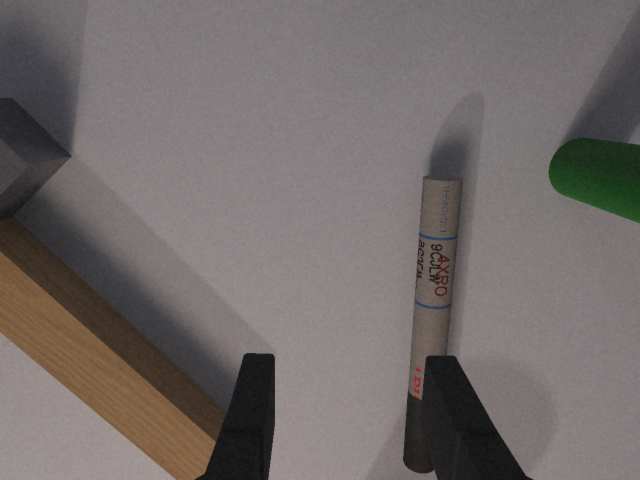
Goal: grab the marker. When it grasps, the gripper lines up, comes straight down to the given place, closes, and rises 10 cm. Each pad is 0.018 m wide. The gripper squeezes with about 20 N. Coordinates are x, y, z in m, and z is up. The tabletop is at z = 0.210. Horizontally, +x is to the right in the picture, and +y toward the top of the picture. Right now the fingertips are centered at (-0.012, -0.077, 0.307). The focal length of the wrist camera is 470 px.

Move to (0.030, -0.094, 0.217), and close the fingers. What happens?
It's held firmly, and lifts cleanly.
